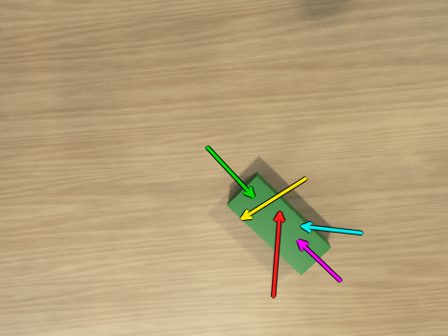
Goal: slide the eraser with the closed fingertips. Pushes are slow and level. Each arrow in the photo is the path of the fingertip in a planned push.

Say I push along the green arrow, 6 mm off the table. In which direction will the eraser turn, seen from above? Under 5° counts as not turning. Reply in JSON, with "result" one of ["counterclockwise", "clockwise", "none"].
{"result": "none"}
